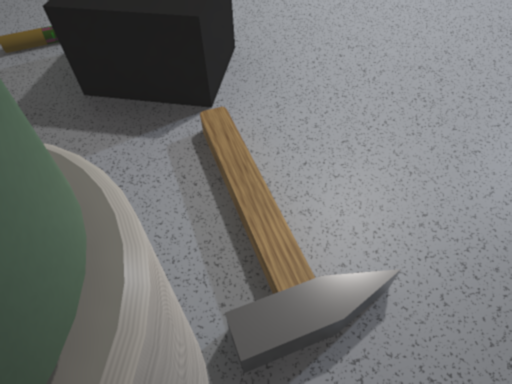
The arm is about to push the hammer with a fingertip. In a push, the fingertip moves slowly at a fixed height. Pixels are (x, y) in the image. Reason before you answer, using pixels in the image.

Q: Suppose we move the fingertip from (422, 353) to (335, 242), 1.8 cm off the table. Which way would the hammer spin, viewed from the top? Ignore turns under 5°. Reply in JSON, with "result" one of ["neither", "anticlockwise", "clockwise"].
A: Center of mass: (295, 300)
Looking along the push, its line passes 3.6 cm right of the center of mass.
Pushing on the right turns it counterclockwise.
Answer: {"result": "anticlockwise"}
